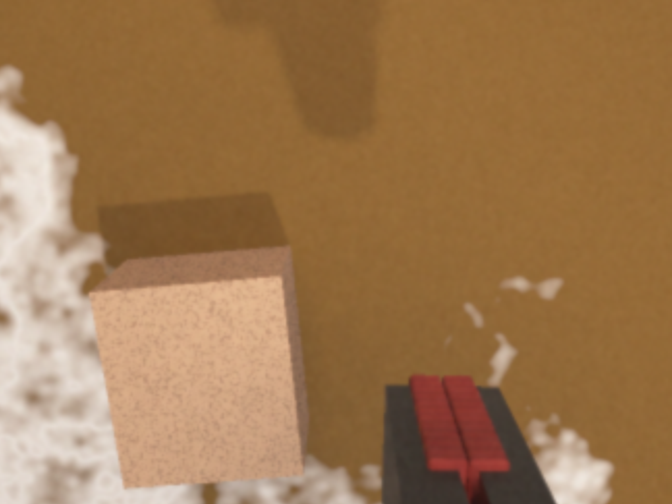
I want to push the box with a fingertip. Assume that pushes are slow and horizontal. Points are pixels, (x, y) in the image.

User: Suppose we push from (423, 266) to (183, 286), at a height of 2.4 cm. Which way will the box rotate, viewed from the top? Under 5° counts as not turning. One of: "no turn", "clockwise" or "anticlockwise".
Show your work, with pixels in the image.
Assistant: In the image, it goes mostly left.
The center of mass is at (210, 361). Projected to the push's height, it's at (207, 368).
The push's line passes above the center of mass.
Pushing left, above the center of mass, turns it counterclockwise.
Answer: anticlockwise
